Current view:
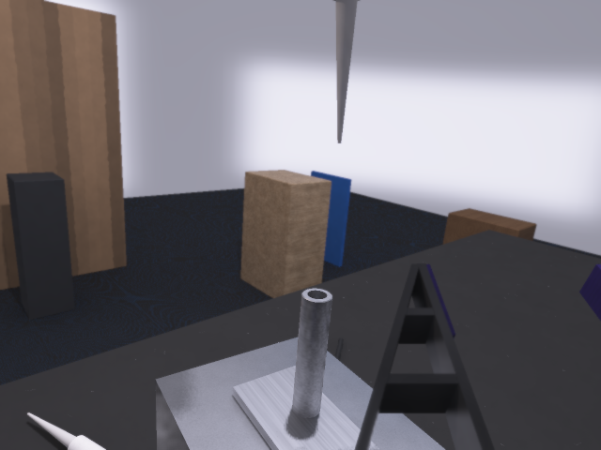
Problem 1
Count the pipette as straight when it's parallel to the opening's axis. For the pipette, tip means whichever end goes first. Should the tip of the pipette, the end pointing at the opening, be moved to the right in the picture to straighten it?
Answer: No

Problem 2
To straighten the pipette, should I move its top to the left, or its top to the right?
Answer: Top to the right

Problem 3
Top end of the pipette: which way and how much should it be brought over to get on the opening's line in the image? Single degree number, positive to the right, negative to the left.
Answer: 3°

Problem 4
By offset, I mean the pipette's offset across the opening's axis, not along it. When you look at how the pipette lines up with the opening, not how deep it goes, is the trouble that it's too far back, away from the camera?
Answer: Yes

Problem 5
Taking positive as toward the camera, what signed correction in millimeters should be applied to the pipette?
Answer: +3 mm

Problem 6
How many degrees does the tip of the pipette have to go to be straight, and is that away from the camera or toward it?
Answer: 5°, toward the camera

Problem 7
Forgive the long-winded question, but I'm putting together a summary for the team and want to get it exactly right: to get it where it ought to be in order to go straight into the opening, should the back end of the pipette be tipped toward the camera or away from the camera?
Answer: Away

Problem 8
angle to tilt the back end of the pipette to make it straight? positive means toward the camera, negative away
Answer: -5°

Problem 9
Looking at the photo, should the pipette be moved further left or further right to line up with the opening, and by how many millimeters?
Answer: Further left, 3 mm

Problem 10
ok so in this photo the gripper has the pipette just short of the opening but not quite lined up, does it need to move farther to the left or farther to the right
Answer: farther to the left
